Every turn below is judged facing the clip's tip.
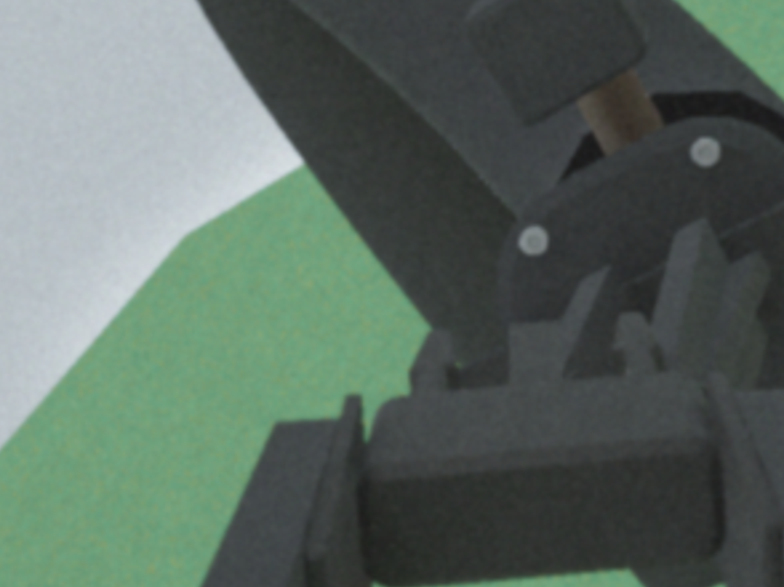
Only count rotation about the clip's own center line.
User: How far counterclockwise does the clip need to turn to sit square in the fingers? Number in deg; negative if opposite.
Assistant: 2

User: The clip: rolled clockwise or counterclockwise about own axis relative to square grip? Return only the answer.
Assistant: Clockwise
